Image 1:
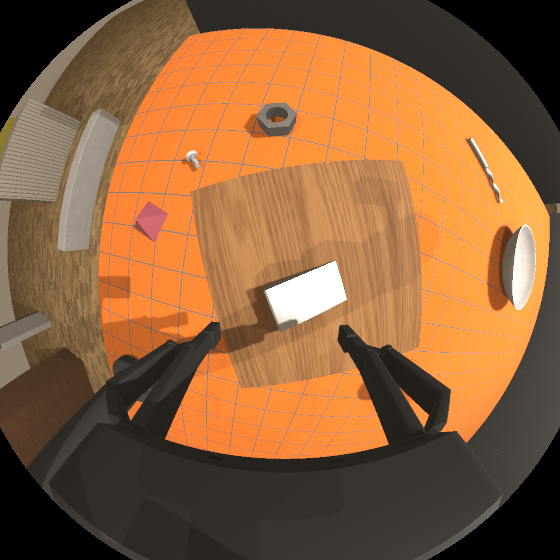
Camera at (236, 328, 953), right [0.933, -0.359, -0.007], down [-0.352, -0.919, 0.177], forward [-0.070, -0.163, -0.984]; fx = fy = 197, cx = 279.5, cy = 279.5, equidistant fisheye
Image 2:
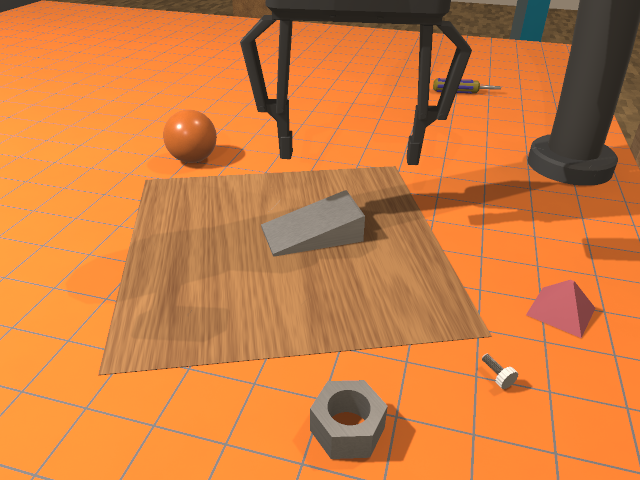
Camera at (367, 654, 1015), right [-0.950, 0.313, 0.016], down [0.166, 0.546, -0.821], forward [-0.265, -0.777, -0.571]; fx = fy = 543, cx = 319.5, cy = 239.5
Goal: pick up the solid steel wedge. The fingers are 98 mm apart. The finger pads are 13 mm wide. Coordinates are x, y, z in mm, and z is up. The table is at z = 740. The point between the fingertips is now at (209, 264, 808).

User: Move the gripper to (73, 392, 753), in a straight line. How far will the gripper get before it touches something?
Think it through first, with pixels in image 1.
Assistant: Path of the gripper's tip: (279, 333) to (139, 250)
Height above the table: 68 mm to 13 mm
Nothing is in the way.
Answer: All the way
